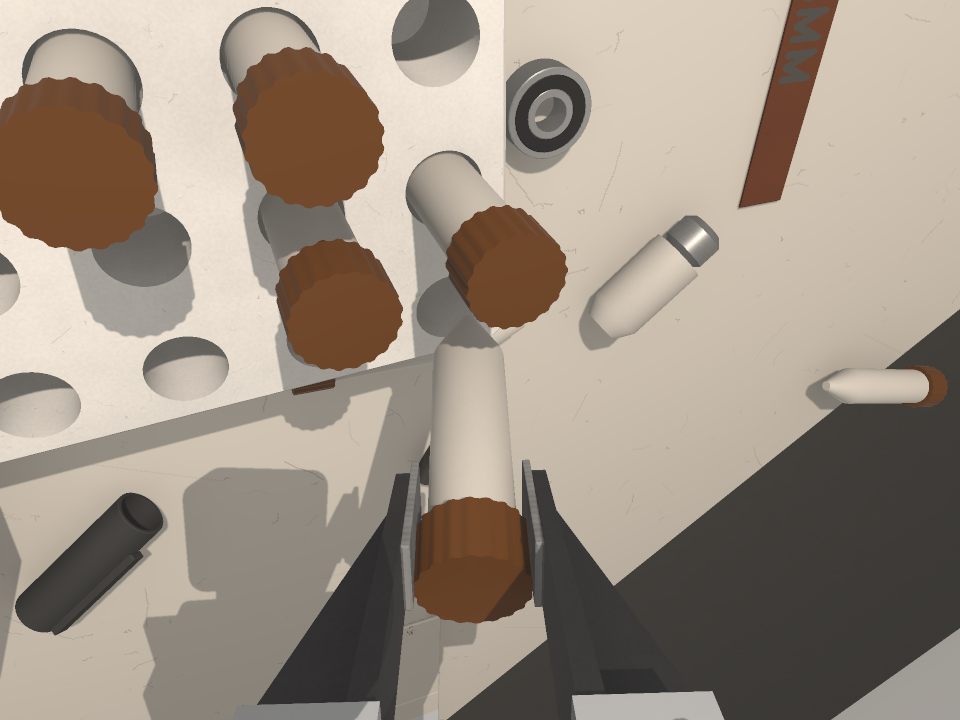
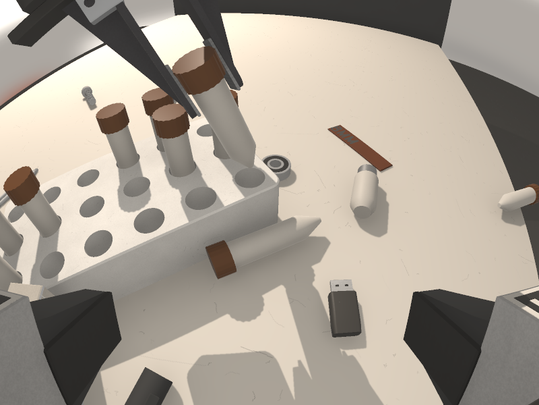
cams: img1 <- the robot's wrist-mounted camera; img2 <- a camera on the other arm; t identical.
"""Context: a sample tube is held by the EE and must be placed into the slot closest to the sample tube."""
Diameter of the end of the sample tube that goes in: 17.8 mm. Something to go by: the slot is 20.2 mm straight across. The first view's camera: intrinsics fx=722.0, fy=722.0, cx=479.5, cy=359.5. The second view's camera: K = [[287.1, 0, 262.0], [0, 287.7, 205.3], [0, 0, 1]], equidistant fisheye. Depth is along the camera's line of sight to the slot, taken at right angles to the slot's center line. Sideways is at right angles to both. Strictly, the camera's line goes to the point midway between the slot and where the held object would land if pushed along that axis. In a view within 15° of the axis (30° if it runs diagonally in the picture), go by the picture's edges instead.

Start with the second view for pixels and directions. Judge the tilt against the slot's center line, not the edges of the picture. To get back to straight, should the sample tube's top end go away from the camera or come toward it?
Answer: Away
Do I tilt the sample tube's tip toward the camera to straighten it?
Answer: Yes.
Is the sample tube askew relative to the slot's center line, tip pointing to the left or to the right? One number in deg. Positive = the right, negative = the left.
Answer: 17
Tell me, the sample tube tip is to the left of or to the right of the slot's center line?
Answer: Right
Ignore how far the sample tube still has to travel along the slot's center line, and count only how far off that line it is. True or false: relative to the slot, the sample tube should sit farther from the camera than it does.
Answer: False
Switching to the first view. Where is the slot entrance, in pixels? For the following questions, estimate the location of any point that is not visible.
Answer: (450, 307)
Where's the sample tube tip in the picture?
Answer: (467, 321)
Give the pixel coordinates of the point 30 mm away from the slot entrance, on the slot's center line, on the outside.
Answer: (491, 371)
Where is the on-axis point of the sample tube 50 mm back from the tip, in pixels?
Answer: (470, 461)
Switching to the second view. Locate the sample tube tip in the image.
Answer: (250, 165)
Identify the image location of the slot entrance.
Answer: (249, 177)
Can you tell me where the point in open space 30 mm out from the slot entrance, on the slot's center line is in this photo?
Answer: (247, 139)
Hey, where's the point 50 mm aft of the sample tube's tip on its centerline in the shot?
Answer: (219, 107)
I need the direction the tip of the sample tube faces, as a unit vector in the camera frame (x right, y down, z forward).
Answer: [0.29, 0.50, 0.82]
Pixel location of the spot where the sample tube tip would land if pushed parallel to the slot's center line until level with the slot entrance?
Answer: (251, 175)
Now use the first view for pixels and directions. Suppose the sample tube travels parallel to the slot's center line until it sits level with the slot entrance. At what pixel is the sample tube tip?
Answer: (456, 303)
